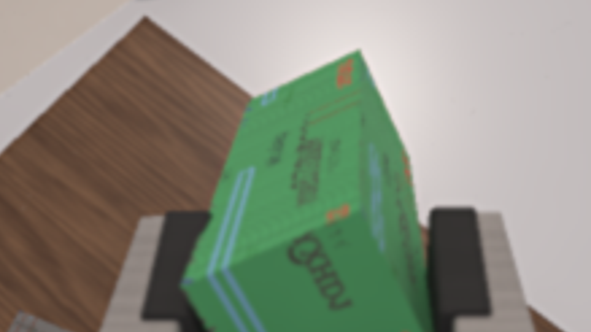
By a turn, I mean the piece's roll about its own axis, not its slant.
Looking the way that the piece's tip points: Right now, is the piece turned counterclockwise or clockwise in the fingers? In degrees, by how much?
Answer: counterclockwise, 24.1°
